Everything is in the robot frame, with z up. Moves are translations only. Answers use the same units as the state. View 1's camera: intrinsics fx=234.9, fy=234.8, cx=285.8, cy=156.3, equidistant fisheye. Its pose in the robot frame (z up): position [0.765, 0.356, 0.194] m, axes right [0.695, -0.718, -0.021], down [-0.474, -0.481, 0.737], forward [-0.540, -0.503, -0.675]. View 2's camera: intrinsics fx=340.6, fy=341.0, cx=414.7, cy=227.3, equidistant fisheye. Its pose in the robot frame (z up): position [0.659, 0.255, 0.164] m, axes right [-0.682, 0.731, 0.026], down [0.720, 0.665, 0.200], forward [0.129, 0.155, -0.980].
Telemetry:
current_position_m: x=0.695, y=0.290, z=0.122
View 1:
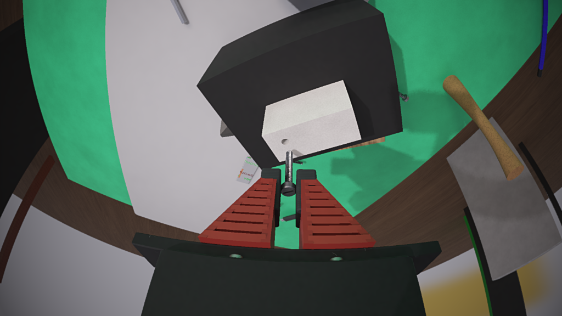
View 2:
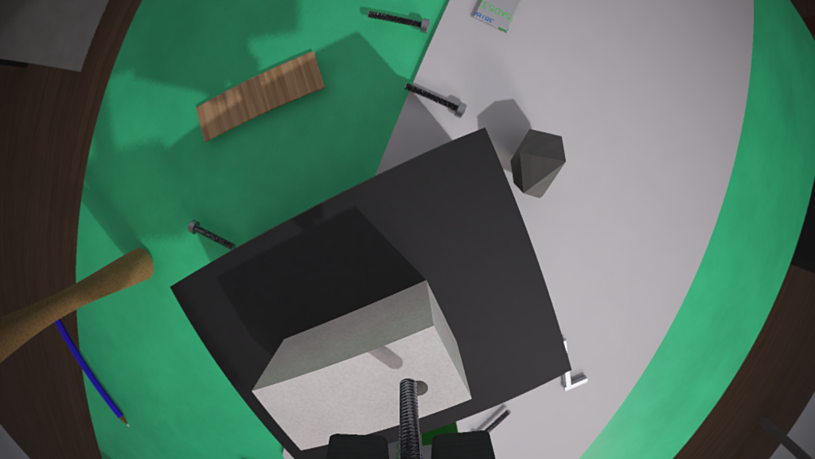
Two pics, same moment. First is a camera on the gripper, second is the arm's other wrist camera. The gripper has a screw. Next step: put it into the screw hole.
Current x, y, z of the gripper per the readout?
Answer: x=0.695, y=0.290, z=0.122
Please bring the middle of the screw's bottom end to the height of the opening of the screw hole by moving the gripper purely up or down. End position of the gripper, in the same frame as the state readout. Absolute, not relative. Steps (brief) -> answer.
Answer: Now at x=0.695, y=0.290, z=0.122
Move by x=0.000, y=0.000, z=-0.004
x: 0.695 + 0.000 = 0.695
y: 0.290 + 0.000 = 0.290
z: 0.122 - 0.004 = 0.118
Answer: x=0.695, y=0.290, z=0.118
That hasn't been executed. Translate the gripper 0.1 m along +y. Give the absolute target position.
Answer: x=0.695, y=0.390, z=0.122
